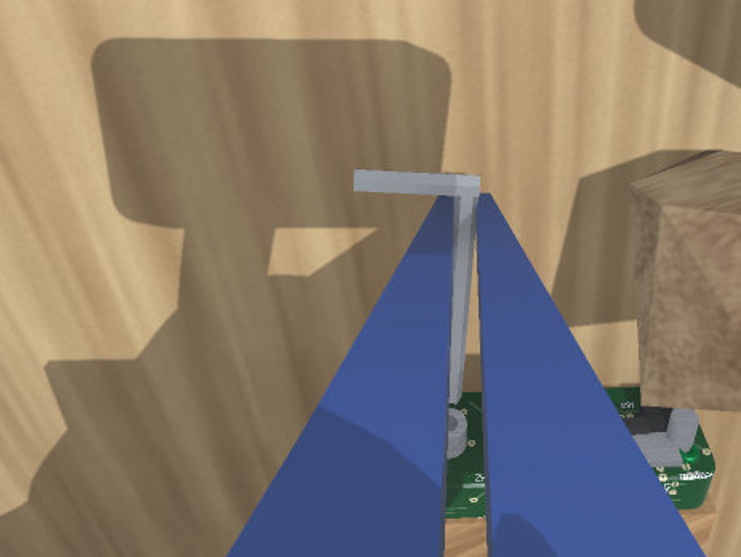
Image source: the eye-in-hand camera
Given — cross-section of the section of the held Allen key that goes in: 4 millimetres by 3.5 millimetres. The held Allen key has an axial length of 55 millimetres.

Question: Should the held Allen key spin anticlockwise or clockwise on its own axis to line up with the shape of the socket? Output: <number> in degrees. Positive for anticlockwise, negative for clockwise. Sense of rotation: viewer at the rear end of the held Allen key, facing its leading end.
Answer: 2.7

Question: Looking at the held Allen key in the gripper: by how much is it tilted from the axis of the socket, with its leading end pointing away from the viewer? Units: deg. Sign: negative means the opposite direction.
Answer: 1.5

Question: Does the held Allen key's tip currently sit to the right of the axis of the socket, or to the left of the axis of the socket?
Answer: Right

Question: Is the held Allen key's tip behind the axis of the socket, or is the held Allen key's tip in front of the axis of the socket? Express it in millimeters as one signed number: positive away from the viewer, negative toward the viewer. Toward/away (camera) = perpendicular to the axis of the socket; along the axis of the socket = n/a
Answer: 5

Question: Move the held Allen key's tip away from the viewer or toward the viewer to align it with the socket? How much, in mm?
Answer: Toward, 5 mm

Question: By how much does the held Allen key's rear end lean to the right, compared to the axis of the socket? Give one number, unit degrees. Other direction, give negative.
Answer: 3.0
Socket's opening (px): [447, 423]
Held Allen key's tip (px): [451, 397]
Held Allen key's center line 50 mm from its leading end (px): [466, 198]
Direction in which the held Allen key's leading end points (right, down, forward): [-0.06, 0.83, 0.55]
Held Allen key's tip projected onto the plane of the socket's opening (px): [451, 404]
